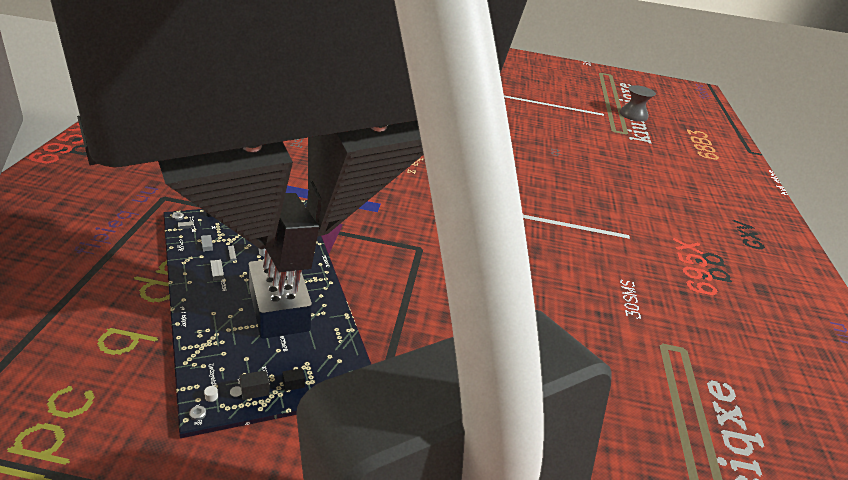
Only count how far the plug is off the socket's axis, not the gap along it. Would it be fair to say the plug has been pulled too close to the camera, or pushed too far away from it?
pulled
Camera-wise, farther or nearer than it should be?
Nearer
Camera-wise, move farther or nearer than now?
Farther
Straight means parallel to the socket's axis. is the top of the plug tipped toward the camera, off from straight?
no
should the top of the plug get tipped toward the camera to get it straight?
yes
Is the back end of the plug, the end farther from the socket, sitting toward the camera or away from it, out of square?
Away from it
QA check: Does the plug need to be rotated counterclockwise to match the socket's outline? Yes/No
No
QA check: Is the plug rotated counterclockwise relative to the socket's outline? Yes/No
Yes
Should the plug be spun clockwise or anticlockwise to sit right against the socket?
clockwise
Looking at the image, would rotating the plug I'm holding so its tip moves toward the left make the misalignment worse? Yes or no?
Yes
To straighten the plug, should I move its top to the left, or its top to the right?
Top to the left
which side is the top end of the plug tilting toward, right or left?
right
